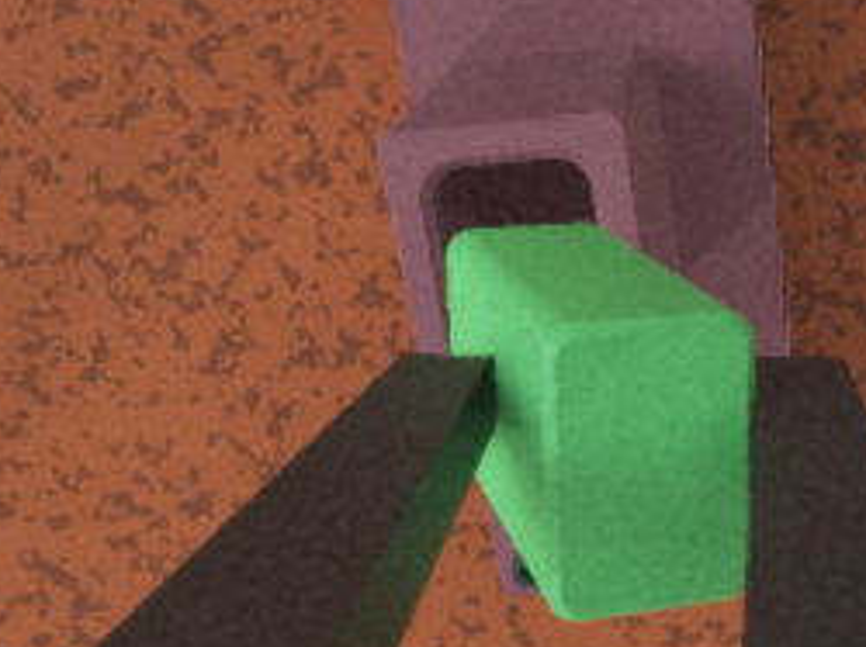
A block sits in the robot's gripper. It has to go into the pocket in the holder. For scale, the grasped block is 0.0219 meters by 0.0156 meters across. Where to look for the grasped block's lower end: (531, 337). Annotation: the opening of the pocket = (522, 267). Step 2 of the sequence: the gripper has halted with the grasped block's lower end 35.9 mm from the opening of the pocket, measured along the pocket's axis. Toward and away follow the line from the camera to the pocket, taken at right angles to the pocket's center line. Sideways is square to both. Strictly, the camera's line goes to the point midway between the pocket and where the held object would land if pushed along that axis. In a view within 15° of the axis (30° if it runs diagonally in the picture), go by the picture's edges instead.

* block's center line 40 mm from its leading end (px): (646, 461)
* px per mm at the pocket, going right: 8.5
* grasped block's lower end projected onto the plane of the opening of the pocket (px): (578, 224)
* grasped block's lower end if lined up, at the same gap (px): (464, 389)
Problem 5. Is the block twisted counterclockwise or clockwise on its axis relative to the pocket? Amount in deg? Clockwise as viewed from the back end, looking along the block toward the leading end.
clockwise, 7.4°
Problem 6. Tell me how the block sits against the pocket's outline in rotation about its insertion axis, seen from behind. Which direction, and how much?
Clockwise, 7.4 degrees
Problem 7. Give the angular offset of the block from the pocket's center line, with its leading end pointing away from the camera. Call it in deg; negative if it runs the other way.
16.3
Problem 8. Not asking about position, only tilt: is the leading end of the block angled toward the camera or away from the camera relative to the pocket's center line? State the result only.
away
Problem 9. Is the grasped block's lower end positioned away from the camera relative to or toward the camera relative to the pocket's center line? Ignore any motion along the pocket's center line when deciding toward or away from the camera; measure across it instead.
toward
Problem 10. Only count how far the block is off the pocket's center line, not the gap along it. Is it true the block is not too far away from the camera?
Yes
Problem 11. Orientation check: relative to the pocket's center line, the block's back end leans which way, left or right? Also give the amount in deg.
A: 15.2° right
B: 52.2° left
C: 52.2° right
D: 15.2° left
A
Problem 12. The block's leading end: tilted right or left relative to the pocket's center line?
left
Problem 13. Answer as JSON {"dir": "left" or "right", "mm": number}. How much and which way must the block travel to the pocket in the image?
{"dir": "left", "mm": 3.9}
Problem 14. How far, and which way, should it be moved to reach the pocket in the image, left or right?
3.9 mm left
